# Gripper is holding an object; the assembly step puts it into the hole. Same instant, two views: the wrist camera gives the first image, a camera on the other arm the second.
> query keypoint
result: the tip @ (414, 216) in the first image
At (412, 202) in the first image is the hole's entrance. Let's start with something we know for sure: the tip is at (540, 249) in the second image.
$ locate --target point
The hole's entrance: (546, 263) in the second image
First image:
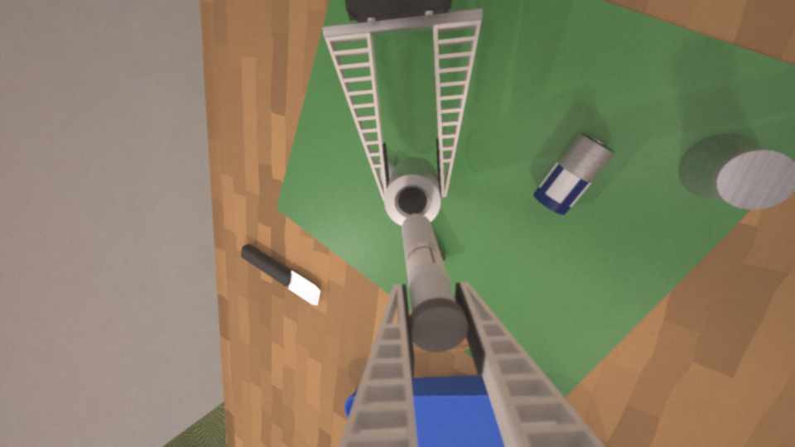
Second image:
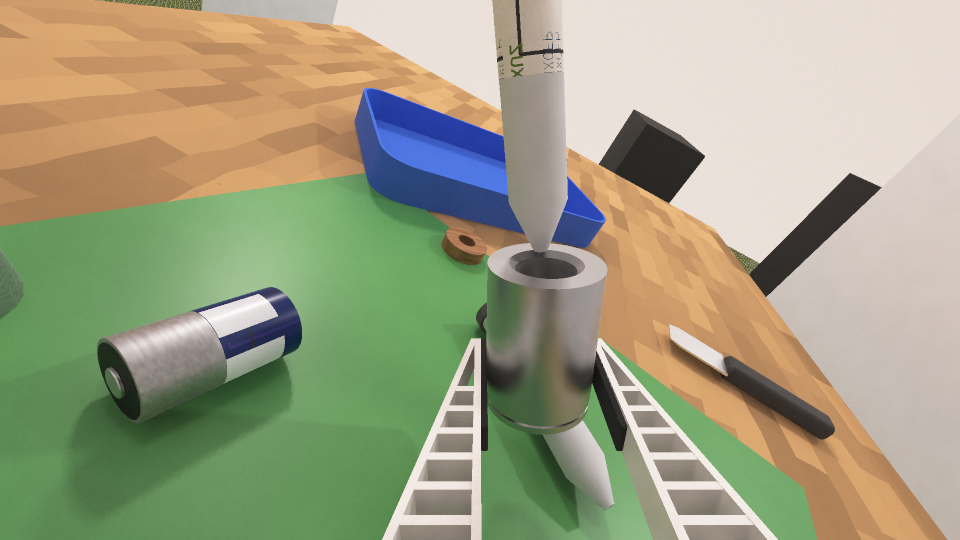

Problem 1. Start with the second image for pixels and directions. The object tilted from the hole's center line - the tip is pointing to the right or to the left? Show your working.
Tip at (540, 249)
50 mm back along its center line: (531, 82)
If it were straight, that would be at (552, 81)
The difference has a component of 20.7 px to the left
At about 3.6 px/mm, that's 20.7 / 3.6 = 5.8 mm
Its rear end leans asin(5.8 / 50) = 7° that way, so its tip points to the right
Answer: right
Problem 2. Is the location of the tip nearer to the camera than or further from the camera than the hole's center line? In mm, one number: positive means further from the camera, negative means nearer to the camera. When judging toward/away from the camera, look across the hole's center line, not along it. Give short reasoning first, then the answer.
The second image: tip at (540, 249), hole at (546, 263)
The first image: tip at (414, 216), hole at (412, 202)
Let g be the gap along the axis, d the offset away from the second image's camera, and s the offset to the right in the second image
s ≈ -2.0 mm
In the second image it looks 4.1 mm out along the axis: 0.92 g + 0.38 d = 4.1
In the first image it looks 9.4 mm out along the axis: 0.34 g + 0.94 d - 0.01 s = 9.4
Solving: g = 0.4 mm, d = 9.8 mm
Answer: 9.8
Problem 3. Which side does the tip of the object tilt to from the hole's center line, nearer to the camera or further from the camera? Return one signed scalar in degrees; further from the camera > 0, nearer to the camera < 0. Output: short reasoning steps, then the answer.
If it were straight, the object would be seen about 69° from end-on
It's seen about 71° from end-on
Its rear end leans 71 - 69 = 2° further from the camera, so its tip points nearer to the camera
Answer: -2
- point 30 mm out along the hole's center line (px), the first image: (410, 220)
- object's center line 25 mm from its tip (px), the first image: (417, 234)
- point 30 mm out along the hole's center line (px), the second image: (553, 162)
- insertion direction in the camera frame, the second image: [0.00, 0.92, 0.40]
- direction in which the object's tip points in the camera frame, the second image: [0.10, 0.93, 0.36]
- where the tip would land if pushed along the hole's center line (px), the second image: (540, 251)
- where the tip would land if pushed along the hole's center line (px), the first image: (414, 216)
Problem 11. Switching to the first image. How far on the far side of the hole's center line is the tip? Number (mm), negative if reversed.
9.9
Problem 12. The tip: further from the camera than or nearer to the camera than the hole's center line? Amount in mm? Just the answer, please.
9.9 mm further
